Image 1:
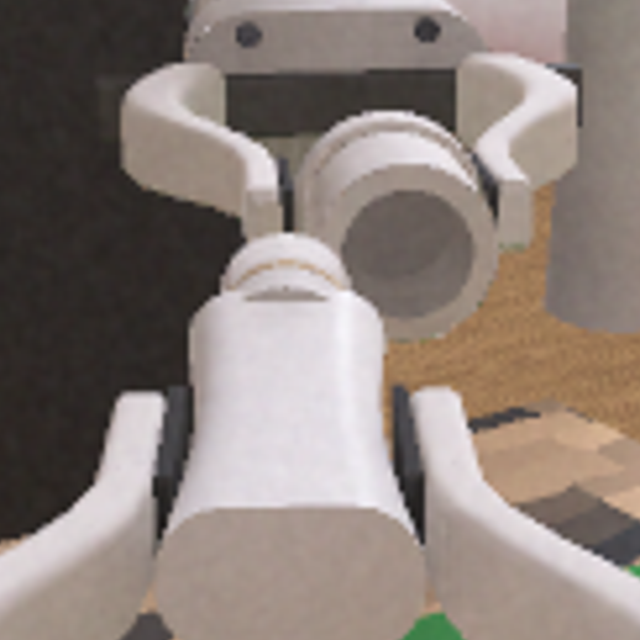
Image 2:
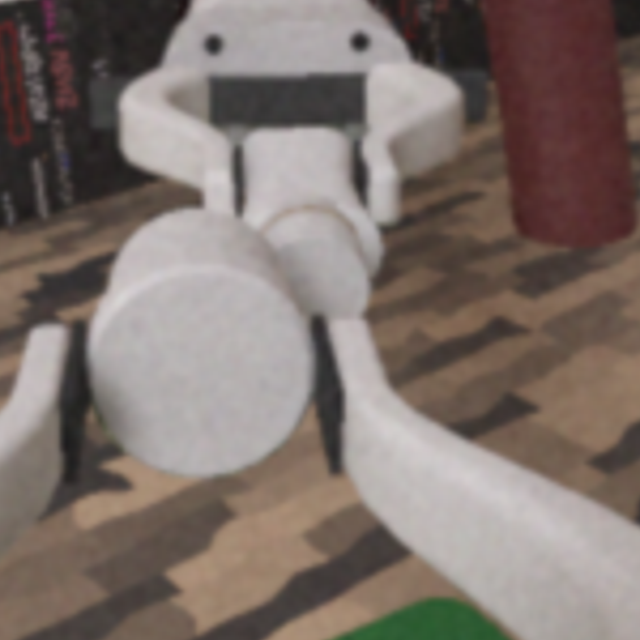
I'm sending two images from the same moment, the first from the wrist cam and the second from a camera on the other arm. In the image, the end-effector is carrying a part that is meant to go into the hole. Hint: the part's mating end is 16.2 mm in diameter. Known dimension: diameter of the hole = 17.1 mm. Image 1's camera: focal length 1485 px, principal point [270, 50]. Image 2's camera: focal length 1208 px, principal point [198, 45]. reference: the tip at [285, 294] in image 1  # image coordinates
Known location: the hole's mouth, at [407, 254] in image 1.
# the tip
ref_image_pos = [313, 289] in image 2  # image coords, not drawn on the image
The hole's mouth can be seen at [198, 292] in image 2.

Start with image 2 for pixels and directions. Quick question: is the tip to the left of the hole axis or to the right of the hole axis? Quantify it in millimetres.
16 mm right
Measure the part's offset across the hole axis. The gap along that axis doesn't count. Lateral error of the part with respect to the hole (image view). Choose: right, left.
Right
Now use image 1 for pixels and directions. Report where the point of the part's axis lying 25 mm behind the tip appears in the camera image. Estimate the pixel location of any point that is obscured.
[287, 379]
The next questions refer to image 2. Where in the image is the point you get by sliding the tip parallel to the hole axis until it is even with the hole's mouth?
[317, 306]
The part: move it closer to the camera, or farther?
Closer
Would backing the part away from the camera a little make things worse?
Yes
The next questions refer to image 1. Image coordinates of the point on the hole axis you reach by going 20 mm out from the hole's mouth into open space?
[431, 310]
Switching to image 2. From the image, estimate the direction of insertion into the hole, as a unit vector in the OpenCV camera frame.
[0.01, 0.20, -0.98]
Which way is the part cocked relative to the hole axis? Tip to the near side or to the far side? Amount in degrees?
1.6° to the near side
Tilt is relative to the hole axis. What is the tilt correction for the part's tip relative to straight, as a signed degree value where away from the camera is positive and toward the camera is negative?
+1.6°
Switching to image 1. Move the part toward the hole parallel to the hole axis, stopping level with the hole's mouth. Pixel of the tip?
[283, 278]
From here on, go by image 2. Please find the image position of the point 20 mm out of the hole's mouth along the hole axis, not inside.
[197, 238]
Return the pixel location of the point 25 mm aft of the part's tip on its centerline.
[305, 230]
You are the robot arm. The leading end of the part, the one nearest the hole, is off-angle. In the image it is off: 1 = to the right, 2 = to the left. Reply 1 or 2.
2
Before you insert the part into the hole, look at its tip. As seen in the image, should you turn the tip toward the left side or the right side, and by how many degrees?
The right side, 2.8 degrees
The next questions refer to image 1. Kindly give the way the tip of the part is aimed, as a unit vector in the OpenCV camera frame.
[0.00, -0.20, 0.98]
